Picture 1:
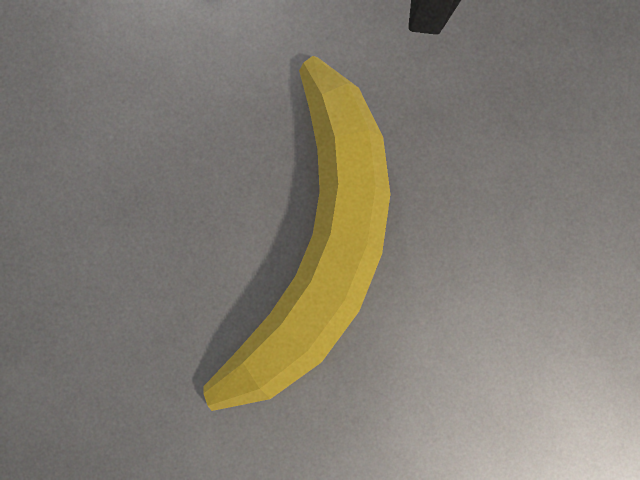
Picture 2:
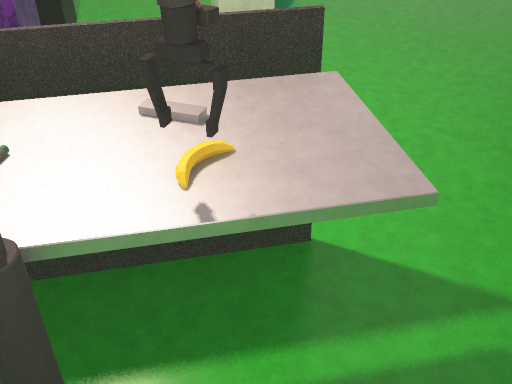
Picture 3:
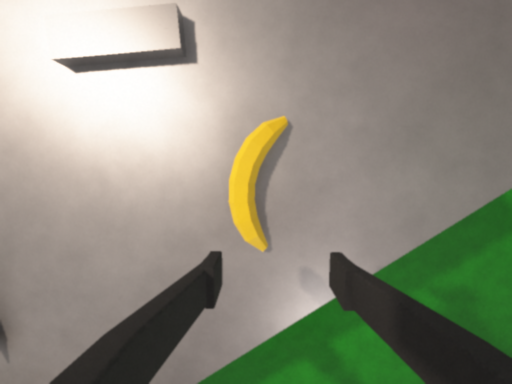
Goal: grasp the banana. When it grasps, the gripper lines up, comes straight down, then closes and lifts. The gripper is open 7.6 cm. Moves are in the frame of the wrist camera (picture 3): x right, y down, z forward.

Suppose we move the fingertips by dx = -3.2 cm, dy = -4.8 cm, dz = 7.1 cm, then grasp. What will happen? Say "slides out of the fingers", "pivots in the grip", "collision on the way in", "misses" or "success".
misses

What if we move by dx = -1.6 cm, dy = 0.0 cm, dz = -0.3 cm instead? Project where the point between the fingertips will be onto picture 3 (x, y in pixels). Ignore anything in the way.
[253, 270]

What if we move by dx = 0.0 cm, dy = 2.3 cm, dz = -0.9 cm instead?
[276, 308]
